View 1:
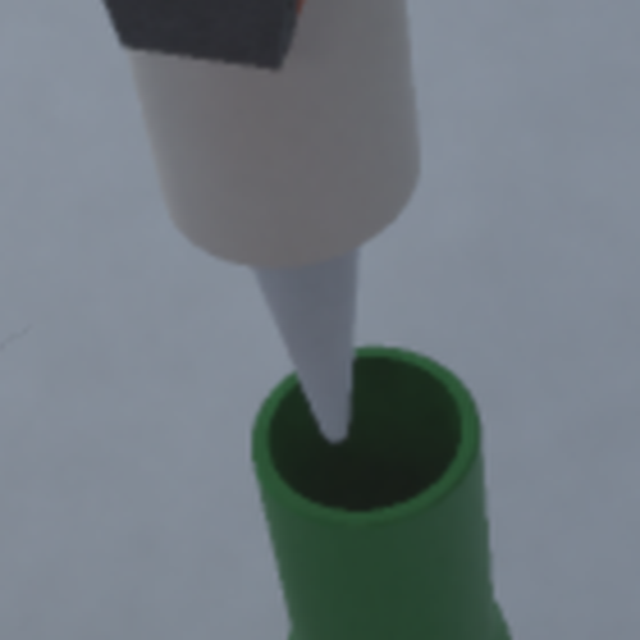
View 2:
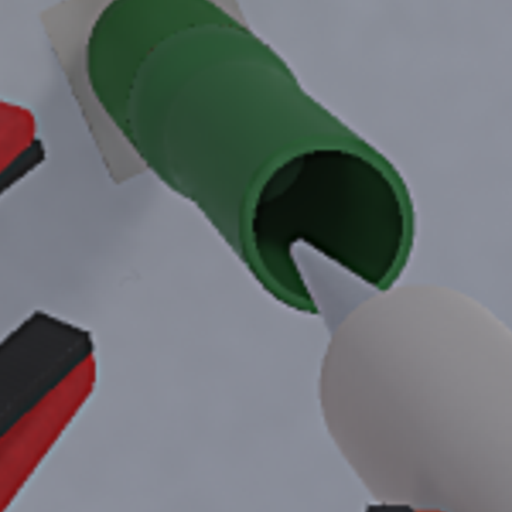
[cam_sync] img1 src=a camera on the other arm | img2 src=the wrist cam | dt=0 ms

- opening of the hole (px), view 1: (364, 431)
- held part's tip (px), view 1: (335, 430)
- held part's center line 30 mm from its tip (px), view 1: (286, 147)
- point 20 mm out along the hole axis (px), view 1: (338, 263)
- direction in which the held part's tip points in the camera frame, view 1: [0.19, 0.57, 0.80]
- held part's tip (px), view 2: (299, 250)
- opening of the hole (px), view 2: (328, 225)
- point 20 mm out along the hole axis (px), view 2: (411, 309)
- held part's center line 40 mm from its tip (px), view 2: (492, 468)
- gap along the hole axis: 7.5 mm
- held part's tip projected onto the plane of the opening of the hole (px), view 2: (273, 221)
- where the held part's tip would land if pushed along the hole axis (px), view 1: (345, 488)
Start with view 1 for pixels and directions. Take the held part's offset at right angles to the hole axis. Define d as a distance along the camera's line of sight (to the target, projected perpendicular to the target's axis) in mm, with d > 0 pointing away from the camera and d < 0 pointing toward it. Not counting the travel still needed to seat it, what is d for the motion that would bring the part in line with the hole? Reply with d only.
5.2
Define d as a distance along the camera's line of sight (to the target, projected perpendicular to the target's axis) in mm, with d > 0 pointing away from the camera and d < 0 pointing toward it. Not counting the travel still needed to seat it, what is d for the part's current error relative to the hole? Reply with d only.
-5.2
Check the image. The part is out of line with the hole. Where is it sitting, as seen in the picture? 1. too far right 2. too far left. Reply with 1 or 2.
2
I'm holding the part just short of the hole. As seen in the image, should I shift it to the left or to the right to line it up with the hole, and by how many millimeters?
To the right, 2.2 mm
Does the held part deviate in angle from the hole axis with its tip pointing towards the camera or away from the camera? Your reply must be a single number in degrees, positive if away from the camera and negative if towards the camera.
1
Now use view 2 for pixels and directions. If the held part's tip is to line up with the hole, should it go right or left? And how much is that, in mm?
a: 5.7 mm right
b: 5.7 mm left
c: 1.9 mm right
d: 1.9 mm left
a
